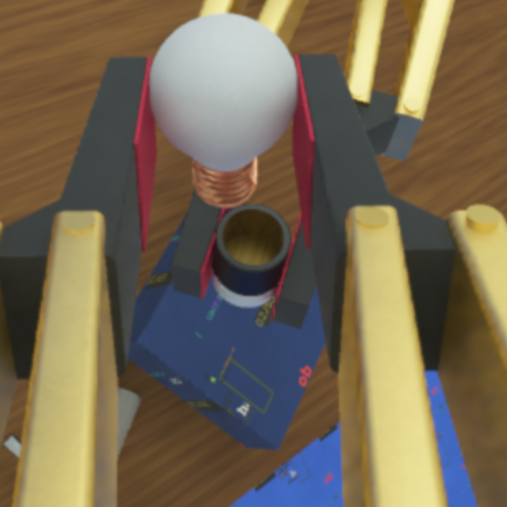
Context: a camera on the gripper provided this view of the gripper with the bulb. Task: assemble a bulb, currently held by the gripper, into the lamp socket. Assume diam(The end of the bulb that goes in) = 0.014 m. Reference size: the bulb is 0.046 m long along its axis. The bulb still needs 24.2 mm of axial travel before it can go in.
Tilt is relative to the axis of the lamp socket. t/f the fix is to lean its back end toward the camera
true

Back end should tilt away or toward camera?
toward

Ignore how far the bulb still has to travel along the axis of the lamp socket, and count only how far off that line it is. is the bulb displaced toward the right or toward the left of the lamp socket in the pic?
toward the left

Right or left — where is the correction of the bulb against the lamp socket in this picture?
Right
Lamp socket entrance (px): (253, 236)
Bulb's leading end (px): (225, 183)
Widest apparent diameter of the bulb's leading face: 60 px
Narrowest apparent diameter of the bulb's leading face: 49 px
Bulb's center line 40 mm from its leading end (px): (223, 57)
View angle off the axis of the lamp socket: 27°
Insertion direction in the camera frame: [-0.06, 0.55, 0.83]
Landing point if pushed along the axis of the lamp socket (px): (219, 233)
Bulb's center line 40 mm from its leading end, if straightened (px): (236, 74)
